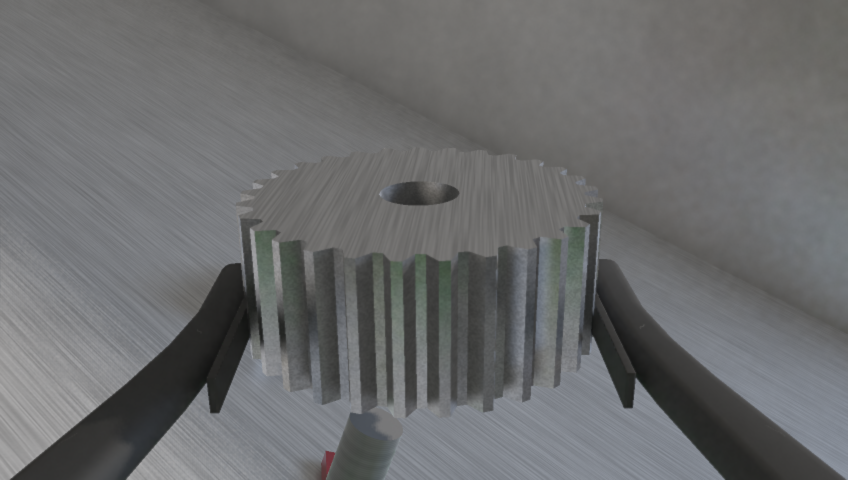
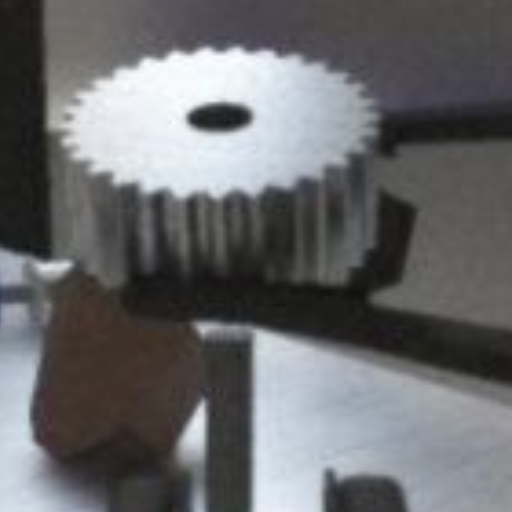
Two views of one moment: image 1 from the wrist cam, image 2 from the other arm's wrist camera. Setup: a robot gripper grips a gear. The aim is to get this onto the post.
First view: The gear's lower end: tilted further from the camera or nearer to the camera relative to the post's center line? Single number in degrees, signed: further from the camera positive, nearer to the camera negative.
4
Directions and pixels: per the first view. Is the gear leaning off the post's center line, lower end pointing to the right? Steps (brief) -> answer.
Lower end at [420, 324]
20 mm back along its center line: [419, 200]
If it were straight, that would be at [465, 207]
The difference has a component of 45.2 px to the left
At about 6.84 px/mm, that's 45.2 / 6.84 = 6.6 mm
Its top leans asin(6.6 / 20) = 19° that way, so its lower end points to the right
So: yes
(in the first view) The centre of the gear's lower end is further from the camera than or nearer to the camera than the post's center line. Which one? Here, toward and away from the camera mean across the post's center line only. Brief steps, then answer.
The first view: lower end at [420, 324], post at [376, 422]
The second view: lower end at [225, 229], post at [229, 333]
Let g be the gap along the axis, d the offset away from the first view's camera, and s the offset to the right in the first view
s ≈ 1.0 mm
In the first view it looks 16.3 mm out along the axis: 0.86 g + 0.52 d = 16.3
In the second view it looks -0.8 mm across the axis (right is positive): -0.94 d + 0.33 s = -0.8
Solving: g = 18.2 mm, d = 1.2 mm
So: further
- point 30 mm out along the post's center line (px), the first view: [439, 257]
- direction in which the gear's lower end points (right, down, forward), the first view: [0.01, 0.93, 0.36]
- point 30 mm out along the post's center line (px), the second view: [229, 162]
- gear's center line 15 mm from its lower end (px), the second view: [221, 151]
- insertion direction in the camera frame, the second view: [-0.01, 0.94, 0.34]
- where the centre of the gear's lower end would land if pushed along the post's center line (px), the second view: [224, 331]
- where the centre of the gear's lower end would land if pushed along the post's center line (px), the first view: [383, 421]
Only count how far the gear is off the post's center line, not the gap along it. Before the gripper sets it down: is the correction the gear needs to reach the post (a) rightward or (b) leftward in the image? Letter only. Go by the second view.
a
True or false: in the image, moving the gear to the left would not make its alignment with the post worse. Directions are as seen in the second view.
False
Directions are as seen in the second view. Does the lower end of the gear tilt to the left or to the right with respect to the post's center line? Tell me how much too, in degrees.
2 degrees right
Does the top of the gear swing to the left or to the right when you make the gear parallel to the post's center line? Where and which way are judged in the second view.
right
